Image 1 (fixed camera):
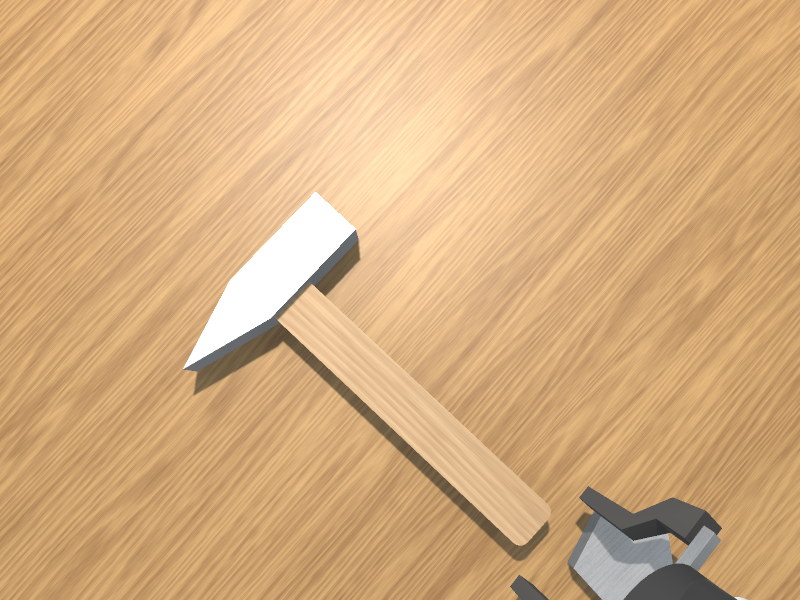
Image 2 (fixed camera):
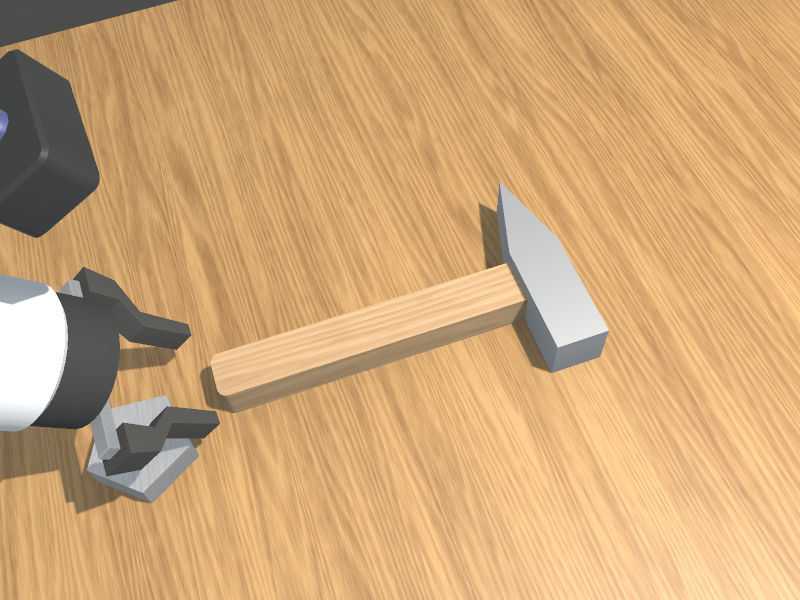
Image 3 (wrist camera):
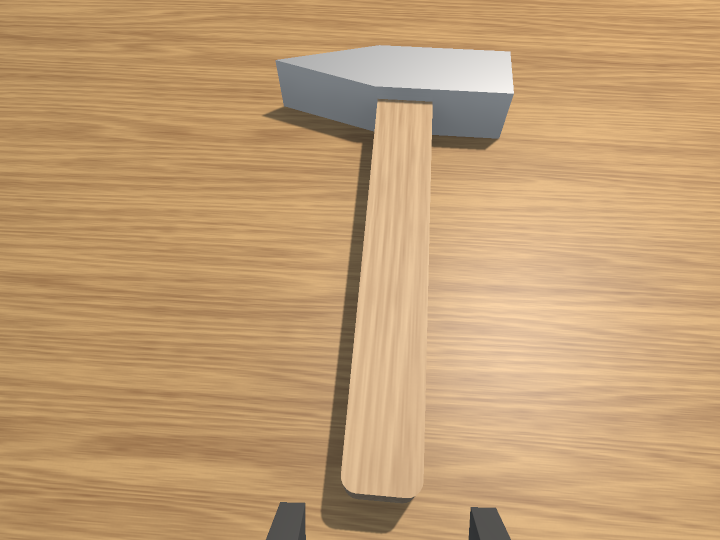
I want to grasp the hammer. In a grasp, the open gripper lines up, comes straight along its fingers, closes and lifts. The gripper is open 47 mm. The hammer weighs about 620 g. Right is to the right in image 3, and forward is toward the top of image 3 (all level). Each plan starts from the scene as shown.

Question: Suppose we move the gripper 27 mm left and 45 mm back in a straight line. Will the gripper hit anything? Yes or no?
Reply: No

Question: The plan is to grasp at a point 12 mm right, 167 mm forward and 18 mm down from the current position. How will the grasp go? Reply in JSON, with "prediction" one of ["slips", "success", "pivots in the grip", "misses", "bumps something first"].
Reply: {"prediction": "success"}

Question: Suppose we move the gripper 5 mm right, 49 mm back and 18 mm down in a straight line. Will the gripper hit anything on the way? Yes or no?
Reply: Yes
